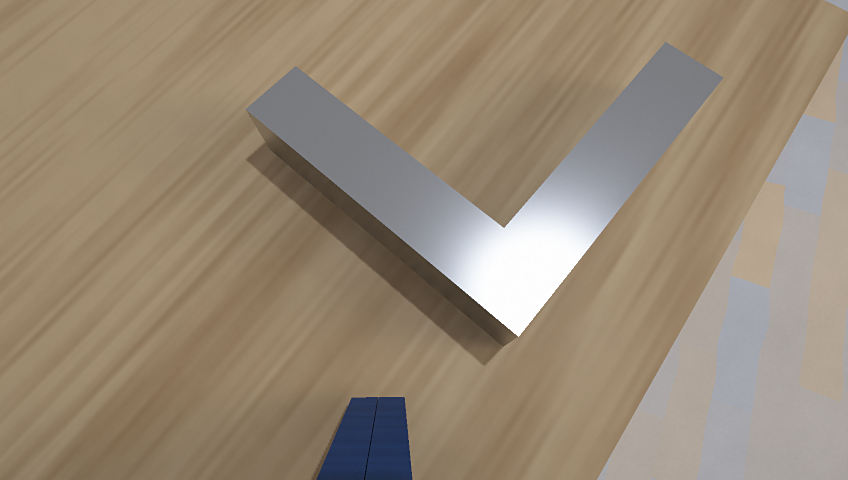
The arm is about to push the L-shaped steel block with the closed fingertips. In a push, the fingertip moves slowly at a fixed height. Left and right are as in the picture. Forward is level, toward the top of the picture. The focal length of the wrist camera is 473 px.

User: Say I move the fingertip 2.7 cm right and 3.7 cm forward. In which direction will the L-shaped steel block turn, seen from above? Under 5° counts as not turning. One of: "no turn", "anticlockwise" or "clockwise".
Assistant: anticlockwise

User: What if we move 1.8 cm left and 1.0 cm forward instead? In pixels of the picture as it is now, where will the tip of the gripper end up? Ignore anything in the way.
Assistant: (305, 361)
